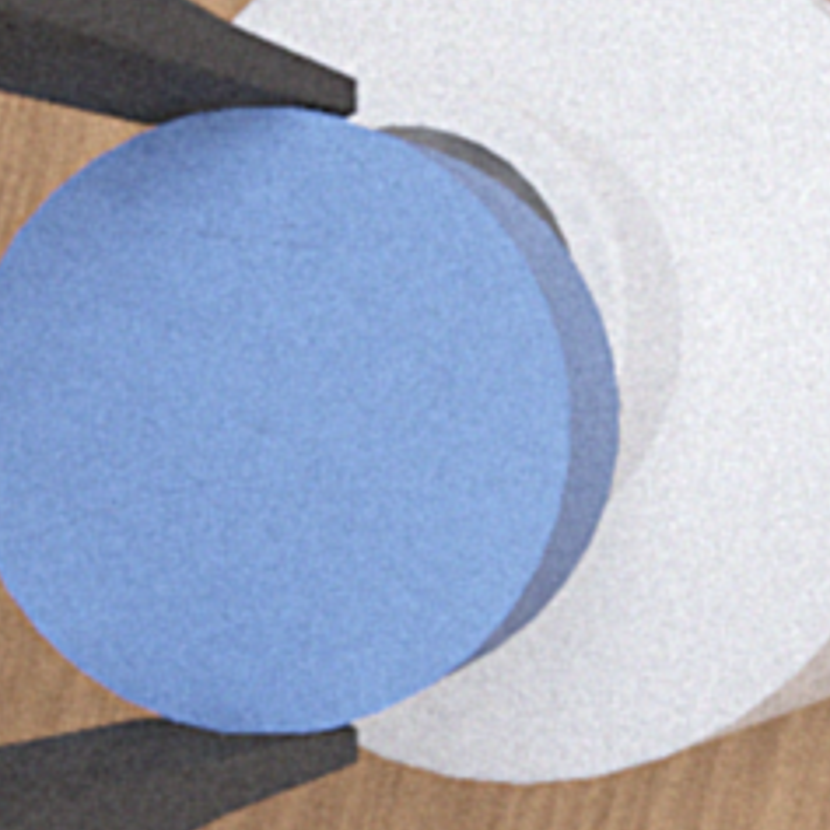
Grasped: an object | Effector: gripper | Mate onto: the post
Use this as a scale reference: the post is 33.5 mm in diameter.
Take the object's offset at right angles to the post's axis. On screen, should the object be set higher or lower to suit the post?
higher
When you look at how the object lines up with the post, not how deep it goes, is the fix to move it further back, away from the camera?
Yes
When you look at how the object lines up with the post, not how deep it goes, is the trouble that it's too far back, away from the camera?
No
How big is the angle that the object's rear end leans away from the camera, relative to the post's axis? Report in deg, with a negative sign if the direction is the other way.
-11.4
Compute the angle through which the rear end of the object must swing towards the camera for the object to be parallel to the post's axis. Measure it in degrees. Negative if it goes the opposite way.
-11.4
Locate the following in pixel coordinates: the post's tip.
(398, 321)
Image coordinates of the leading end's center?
(346, 415)
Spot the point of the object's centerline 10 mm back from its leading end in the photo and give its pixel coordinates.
(301, 419)
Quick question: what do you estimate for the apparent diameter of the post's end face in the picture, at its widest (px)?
462 px
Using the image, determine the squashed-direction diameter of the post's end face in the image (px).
417 px
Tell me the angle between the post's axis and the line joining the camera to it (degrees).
26.3°
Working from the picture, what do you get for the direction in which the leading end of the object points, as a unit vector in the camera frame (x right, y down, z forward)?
[0.09, -0.04, 1.00]
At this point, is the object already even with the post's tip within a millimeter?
No
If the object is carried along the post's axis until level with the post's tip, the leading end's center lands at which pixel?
(401, 416)
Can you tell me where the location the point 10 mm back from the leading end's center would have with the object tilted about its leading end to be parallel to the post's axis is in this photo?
(271, 413)
